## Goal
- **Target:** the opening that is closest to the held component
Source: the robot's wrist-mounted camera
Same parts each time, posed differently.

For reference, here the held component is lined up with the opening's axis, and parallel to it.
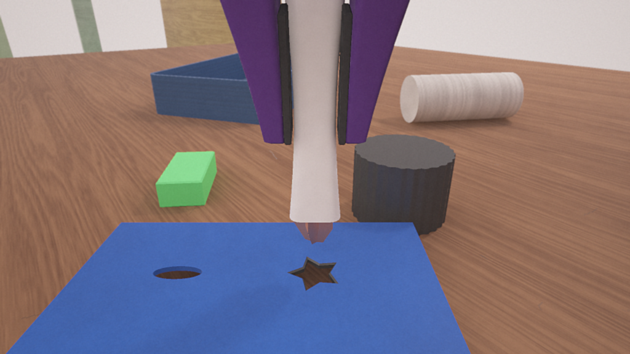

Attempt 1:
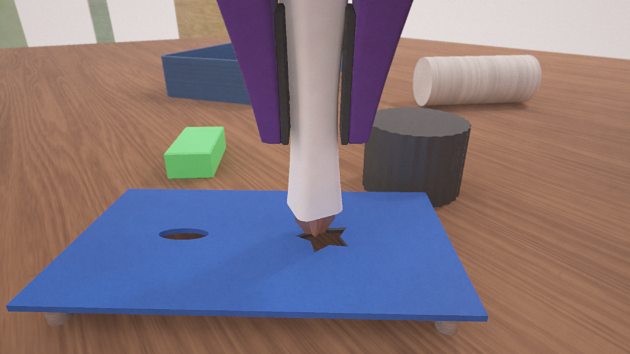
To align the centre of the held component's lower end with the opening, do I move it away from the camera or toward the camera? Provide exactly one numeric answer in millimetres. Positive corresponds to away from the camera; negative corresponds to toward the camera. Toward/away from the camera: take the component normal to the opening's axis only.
-1.7
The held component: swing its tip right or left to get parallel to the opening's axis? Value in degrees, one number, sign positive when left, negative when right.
0
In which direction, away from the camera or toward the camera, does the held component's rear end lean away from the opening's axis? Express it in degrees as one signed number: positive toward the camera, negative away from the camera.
6
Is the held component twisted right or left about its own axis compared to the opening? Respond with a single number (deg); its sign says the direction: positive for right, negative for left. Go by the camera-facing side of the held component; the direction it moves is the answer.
25
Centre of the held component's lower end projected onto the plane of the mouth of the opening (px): (314, 232)

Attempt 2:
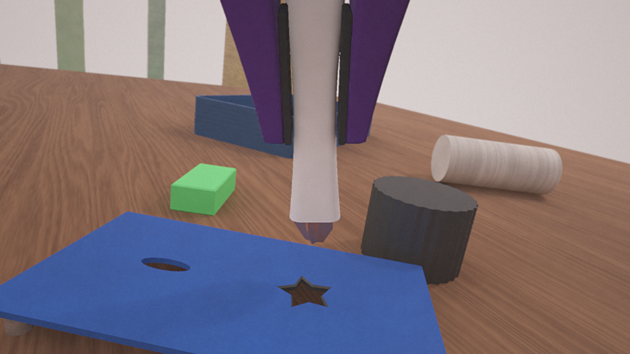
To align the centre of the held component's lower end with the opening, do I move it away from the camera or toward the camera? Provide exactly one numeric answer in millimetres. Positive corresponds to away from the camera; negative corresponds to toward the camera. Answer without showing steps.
-6.5
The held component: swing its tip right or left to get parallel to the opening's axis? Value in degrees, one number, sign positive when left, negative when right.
7
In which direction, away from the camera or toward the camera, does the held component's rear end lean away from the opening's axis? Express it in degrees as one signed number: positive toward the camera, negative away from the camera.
9
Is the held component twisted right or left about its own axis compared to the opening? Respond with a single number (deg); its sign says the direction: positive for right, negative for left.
8
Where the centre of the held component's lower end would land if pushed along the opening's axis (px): (309, 278)

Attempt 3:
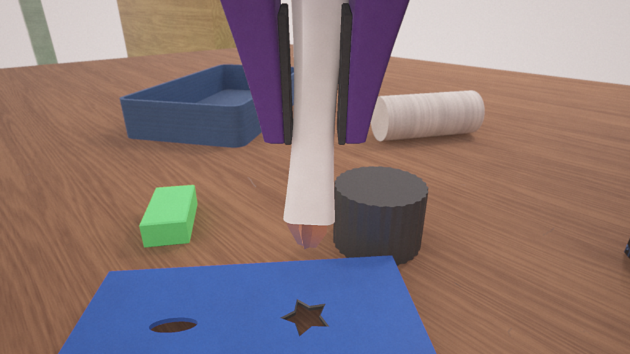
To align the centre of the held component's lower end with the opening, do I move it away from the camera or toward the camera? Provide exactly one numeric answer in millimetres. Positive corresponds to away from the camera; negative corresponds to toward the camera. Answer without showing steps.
2.3
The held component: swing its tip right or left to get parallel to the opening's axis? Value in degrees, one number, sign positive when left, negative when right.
-3
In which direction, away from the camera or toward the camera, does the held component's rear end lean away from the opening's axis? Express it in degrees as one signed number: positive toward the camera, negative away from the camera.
-5
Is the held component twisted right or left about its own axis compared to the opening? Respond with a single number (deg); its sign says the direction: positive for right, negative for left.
-5
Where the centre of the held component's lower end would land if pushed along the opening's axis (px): (308, 322)

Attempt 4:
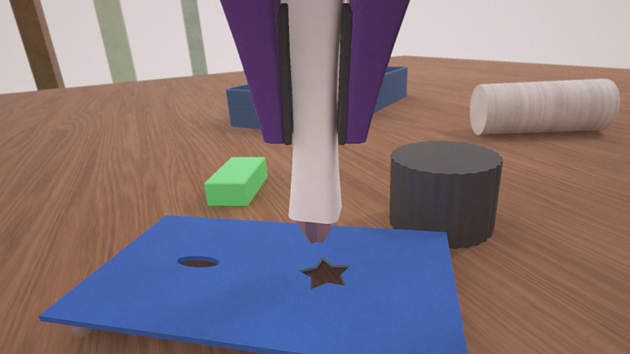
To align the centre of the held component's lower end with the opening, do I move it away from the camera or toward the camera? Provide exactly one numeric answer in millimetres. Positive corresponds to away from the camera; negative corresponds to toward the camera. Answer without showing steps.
-1.8
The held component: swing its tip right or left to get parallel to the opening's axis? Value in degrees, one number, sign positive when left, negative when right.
-3
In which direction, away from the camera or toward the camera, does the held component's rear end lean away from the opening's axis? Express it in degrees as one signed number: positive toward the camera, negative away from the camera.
3
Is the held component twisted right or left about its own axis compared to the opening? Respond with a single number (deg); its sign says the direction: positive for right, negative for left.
2
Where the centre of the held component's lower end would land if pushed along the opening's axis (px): (317, 269)

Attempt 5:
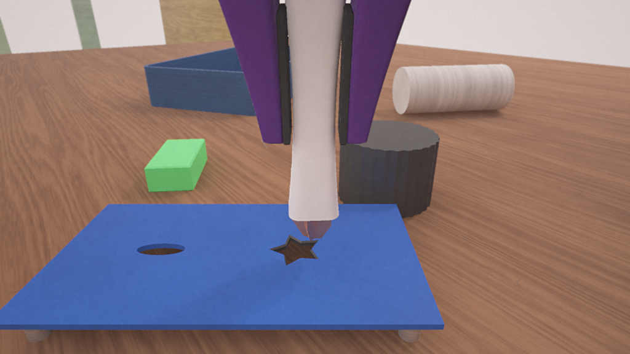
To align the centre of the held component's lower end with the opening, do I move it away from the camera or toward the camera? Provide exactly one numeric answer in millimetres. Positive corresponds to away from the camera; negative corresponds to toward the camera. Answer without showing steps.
2.7
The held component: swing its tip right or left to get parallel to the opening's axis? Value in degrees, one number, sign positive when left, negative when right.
0
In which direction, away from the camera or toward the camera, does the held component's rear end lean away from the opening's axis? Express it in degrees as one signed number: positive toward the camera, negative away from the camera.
3
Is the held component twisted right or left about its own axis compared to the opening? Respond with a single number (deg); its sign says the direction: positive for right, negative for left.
4
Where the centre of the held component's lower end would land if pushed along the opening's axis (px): (313, 254)
